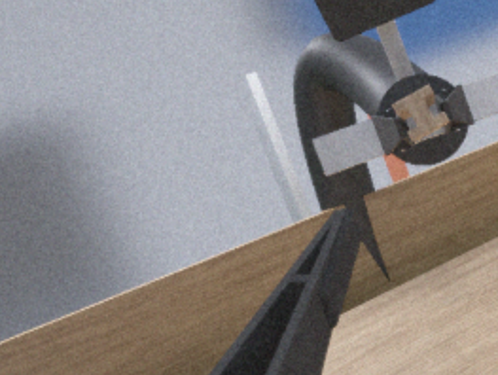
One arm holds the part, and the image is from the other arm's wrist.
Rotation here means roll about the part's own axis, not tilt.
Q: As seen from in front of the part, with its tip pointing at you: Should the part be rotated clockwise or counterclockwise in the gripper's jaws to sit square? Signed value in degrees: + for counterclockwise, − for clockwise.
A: -9.0
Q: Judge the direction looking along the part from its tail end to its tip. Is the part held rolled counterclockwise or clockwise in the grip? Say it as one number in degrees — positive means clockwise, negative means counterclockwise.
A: 9.0
